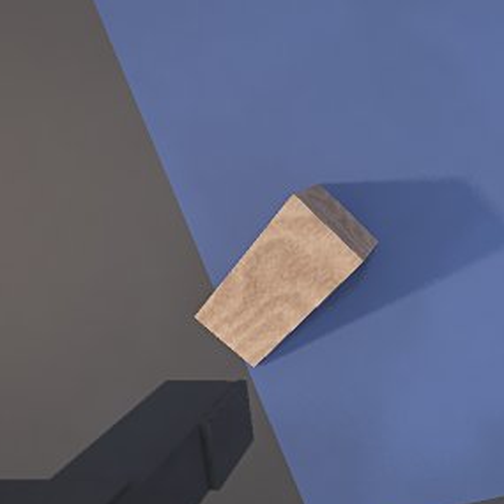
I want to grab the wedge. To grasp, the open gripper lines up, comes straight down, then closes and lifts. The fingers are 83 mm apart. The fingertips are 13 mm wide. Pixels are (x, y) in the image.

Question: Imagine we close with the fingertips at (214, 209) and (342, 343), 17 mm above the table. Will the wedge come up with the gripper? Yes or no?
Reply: Yes
